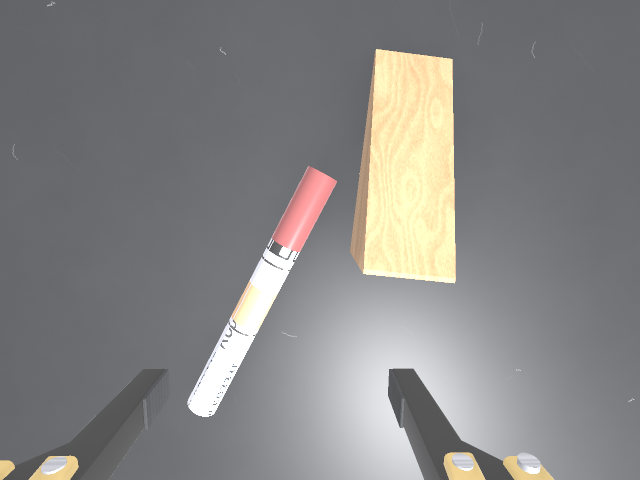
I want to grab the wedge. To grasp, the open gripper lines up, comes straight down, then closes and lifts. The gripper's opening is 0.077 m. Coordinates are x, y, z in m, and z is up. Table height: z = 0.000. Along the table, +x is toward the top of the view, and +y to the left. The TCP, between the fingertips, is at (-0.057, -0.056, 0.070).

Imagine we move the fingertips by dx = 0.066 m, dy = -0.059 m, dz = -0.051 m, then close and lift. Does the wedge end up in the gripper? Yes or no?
Yes

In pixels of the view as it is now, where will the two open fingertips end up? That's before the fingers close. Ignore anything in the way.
(331, 189) and (493, 191)
